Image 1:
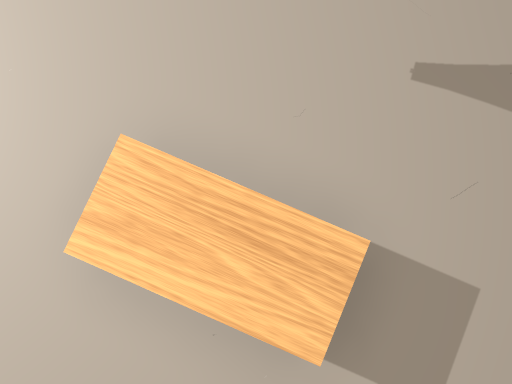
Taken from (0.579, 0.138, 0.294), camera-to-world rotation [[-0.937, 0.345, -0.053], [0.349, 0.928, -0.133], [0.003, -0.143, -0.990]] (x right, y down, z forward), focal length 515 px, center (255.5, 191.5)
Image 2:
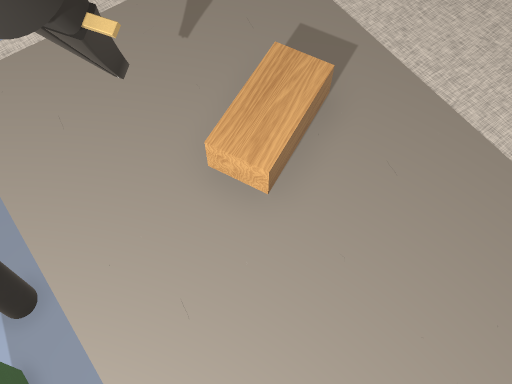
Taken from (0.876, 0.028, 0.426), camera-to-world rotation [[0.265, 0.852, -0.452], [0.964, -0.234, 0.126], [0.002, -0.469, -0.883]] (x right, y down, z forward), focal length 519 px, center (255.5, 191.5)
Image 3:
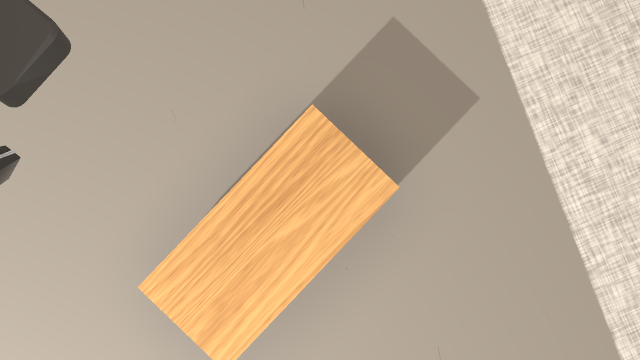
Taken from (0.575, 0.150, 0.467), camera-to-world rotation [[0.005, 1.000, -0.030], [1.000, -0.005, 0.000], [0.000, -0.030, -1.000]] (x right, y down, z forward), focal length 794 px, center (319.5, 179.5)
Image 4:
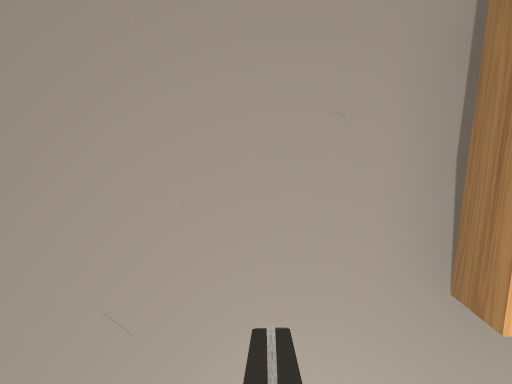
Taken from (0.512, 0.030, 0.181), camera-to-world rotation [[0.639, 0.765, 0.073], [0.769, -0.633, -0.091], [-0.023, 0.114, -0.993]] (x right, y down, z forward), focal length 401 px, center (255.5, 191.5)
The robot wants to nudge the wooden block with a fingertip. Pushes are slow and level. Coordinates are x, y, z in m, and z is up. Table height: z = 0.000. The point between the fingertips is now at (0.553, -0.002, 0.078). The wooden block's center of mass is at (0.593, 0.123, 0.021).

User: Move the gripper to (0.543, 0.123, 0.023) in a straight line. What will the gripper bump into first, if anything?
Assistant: The wooden block
